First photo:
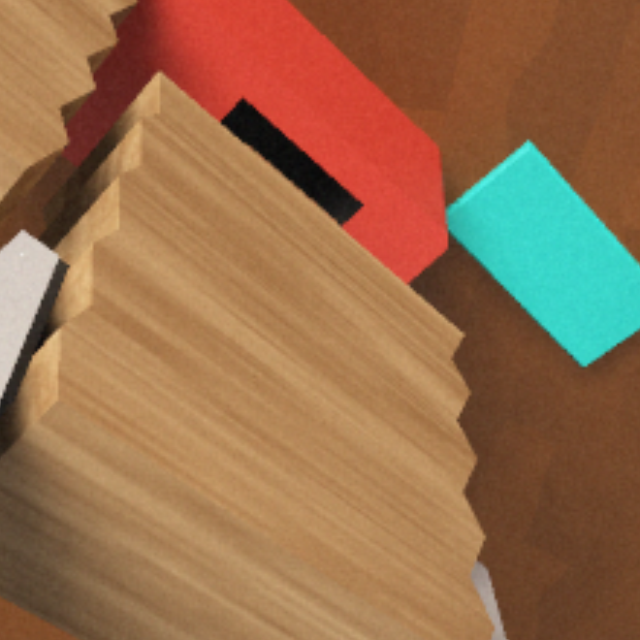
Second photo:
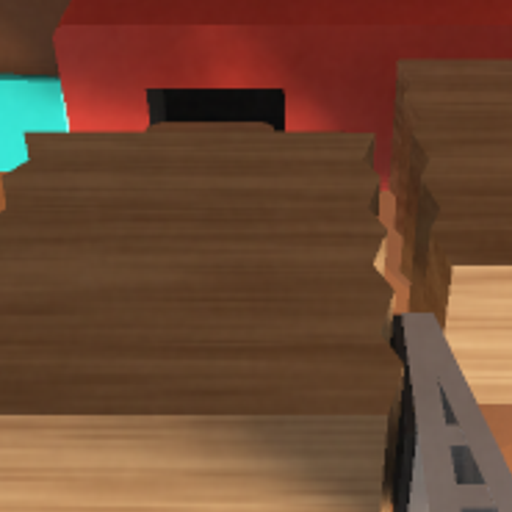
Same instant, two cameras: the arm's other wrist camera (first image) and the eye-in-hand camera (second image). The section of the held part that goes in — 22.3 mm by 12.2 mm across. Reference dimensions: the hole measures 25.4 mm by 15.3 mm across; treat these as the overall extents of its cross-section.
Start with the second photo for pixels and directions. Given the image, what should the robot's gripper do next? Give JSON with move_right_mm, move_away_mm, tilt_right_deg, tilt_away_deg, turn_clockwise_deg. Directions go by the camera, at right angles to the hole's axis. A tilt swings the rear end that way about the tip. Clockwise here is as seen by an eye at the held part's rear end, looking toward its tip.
{"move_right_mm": 0.1, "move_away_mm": -0.4, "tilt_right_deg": 0, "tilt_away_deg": 0, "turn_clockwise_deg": 0}
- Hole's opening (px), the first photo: (273, 185)
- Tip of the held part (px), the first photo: (273, 204)
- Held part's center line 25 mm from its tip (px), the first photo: (260, 290)
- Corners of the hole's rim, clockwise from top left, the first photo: (242, 96), (364, 205), (301, 264), (180, 165)
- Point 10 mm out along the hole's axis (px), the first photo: (269, 215)
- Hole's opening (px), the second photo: (217, 127)
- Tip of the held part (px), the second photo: (214, 146)
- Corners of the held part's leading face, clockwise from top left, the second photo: (163, 121), (261, 121), (262, 169), (168, 169)
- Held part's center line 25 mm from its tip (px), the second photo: (203, 218)
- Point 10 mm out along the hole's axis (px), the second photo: (213, 153)
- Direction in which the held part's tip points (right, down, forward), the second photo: [0.00, -0.67, 0.74]
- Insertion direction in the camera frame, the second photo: [0.00, -0.67, 0.74]
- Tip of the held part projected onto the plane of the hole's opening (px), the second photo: (216, 129)
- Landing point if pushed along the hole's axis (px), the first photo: (276, 184)
